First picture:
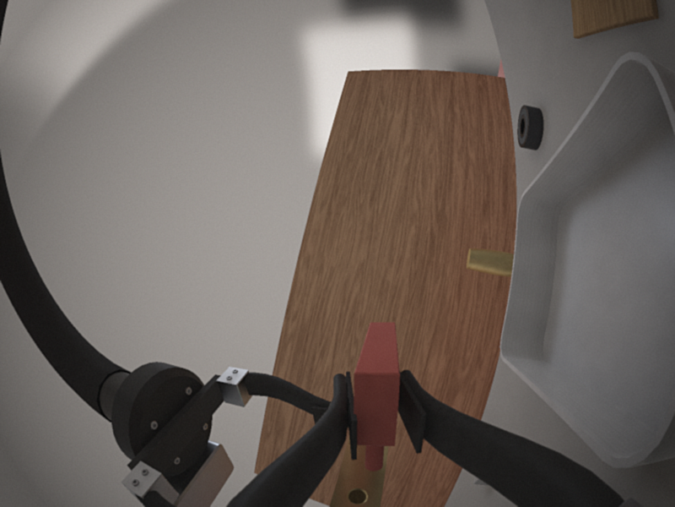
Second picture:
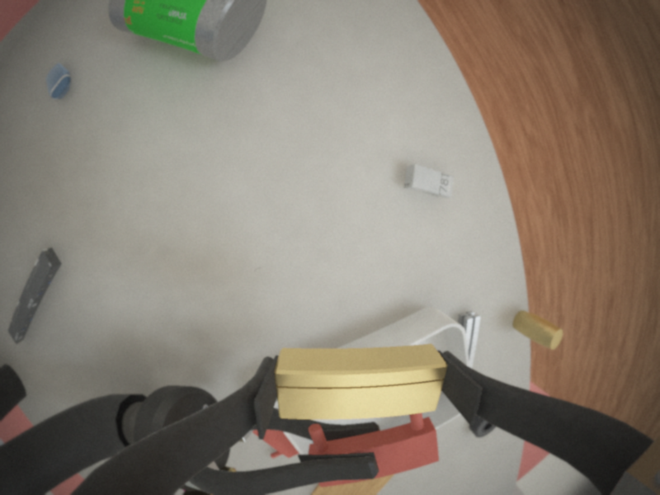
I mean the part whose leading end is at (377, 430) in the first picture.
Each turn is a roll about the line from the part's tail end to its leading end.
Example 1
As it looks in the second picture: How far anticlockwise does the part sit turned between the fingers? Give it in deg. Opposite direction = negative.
11
